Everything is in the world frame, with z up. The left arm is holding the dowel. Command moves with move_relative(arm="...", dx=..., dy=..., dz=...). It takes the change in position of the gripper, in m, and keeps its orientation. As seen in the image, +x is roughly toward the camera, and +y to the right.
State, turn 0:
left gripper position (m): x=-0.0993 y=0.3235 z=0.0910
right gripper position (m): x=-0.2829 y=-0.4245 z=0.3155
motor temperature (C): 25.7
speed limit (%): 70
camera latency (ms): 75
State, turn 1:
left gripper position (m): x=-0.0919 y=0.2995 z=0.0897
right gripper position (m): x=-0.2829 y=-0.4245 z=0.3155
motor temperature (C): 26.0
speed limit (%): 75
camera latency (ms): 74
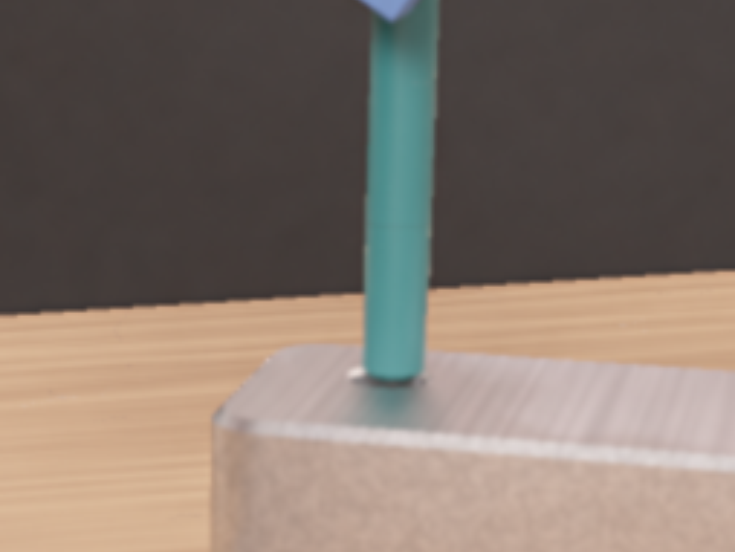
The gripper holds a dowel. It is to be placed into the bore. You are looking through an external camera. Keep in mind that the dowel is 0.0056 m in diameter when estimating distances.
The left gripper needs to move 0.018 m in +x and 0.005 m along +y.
move_relative(arm="left", dx=0.0180, dy=0.0050, dz=0.0000)
